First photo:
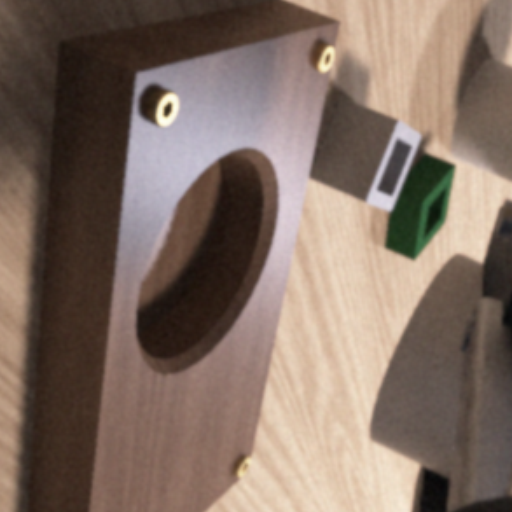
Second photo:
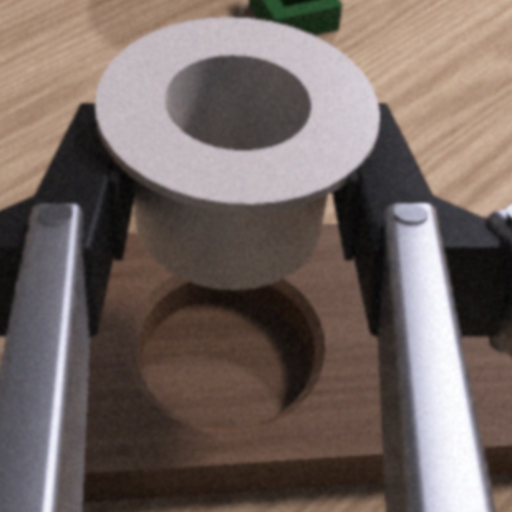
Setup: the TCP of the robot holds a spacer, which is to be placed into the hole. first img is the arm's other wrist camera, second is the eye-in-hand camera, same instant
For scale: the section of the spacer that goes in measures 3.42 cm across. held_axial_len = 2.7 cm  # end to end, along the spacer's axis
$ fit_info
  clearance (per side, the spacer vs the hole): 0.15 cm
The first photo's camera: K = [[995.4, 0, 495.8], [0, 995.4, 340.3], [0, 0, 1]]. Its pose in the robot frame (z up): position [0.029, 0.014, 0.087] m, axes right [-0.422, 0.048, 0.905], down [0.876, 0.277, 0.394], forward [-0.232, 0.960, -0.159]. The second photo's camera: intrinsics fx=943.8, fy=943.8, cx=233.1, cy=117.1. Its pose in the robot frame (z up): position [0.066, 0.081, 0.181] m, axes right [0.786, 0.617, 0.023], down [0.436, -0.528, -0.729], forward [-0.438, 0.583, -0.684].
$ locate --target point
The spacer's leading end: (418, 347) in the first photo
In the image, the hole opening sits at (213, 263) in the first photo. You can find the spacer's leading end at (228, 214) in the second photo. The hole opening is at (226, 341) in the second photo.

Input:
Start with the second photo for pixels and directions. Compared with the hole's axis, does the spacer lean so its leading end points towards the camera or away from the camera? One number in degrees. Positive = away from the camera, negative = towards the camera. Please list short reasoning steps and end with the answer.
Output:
If it were straight, the spacer would be seen about 41° from end-on
It's seen about 43° from end-on
Its rear end leans 43 - 41 = 2° away from the camera, so its leading end points towards the camera
=> -2
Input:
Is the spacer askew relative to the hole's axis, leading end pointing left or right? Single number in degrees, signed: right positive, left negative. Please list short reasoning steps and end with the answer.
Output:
Leading end at (228, 214)
20 mm back along its center line: (235, 133)
If it were straight, that would be at (231, 136)
The difference has a component of 4.3 px right
At about 5.96 px/mm, that's 4.3 / 5.96 = 0.7 mm
Its rear end leans asin(0.7 / 20) = 2° that way, so its leading end points left
=> -2
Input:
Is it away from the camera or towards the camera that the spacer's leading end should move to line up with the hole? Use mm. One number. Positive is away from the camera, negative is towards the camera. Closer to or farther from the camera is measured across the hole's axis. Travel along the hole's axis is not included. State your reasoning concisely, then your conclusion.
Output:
The second photo: leading end at (228, 214), hole at (226, 341)
The first photo: leading end at (418, 347), hole at (213, 263)
Let g be the gap along the axis, d the offset away from the second photo's camera, and s the offset to the right in the second photo
s ≈ -0.3 mm
In the second photo it looks 22.4 mm out along the axis: 0.55 g + 0.83 d = 22.4
In the first photo it looks 35.1 mm out along the axis: 0.9 g + 0.39 d + 0.19 s = 35.1
Solving: g = 38.4 mm, d = 1.5 mm
=> -1.5
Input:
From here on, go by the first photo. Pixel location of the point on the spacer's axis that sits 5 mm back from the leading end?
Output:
(445, 360)
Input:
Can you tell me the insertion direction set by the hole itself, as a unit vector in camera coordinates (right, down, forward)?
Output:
[-0.91, -0.39, 0.16]
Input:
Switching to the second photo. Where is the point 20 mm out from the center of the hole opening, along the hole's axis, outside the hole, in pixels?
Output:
(228, 282)
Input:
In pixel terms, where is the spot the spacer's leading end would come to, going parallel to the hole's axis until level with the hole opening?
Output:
(225, 334)
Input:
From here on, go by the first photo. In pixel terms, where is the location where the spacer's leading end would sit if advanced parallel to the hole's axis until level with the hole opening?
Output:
(219, 259)
